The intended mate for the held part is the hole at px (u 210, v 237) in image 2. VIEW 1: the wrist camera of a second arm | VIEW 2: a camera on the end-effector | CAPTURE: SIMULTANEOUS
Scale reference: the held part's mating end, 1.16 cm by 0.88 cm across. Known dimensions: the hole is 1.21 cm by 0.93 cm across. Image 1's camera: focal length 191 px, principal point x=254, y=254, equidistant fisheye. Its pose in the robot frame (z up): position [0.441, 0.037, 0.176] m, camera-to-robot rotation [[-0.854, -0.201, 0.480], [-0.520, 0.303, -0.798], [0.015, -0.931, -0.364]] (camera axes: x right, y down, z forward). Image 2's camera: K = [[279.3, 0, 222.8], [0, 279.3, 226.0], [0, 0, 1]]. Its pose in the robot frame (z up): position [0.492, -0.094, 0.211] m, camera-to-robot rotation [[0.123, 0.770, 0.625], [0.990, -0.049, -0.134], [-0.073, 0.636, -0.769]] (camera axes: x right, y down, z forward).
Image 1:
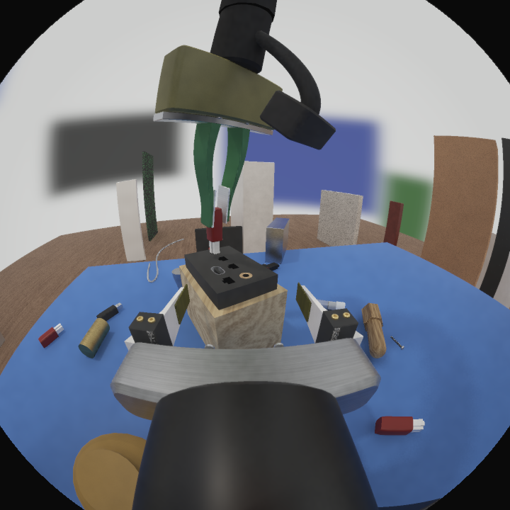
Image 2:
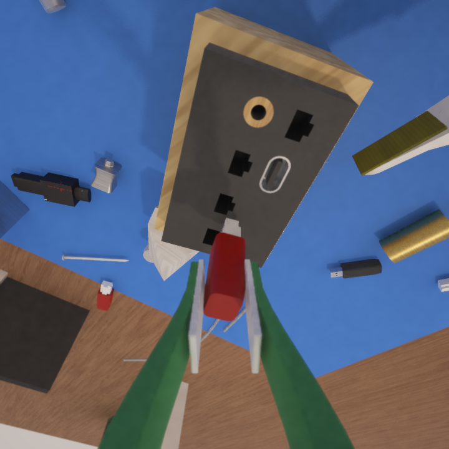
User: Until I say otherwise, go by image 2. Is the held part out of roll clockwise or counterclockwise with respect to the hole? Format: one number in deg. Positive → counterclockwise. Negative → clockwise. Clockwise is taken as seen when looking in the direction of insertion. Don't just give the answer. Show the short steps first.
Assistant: Across its leading end, its midline runs from x=220, y=225 to x=237, y=230
Matched to the hole, that would run from x=221, y=225 to x=237, y=230
So it's rolled about 1° counterclockwise
=> 1
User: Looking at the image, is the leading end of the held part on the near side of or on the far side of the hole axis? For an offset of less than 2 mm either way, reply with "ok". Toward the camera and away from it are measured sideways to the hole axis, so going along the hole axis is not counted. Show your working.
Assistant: Image 2: leading end at x=229, y=227, hole at x=210, y=237
Image 1: leading end at x=215, y=252, hole at x=214, y=252
Let g be the gap along the axis, d the offset away from image 2's camera, and s the offset to the right in image 2
s ≈ 9.1 mm
In image 2 it looks -6.3 mm out along the axis: 0.67 g + 0.74 d - 0.03 s = -6.3
In image 1 it looks 0.4 mm out along the axis: 0.94 g + 0.29 d - 0.19 s = 0.4
Solving: g = 6.6 mm, d = -14.1 mm
=> near side
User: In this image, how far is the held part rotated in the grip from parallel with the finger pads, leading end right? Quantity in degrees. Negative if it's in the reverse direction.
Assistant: 4
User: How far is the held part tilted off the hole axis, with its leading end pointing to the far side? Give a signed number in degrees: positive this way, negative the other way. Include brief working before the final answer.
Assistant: If it were straight, the held part would be seen about 40° from end-on
It's seen about 37° from end-on
Its rear end leans 40 - 37 = 3° to the near side, so its leading end points to the far side
=> 3
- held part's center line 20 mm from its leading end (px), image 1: x=214, y=235
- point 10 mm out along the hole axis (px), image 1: x=214, y=244
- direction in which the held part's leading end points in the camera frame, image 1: [-0.05, 0.92, 0.40]
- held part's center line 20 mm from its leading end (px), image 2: x=227, y=254
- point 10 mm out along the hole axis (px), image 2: x=208, y=249
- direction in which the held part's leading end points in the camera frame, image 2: [0.07, -0.60, 0.80]
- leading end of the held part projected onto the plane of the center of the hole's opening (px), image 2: x=229, y=219
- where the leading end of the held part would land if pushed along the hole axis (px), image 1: x=215, y=257
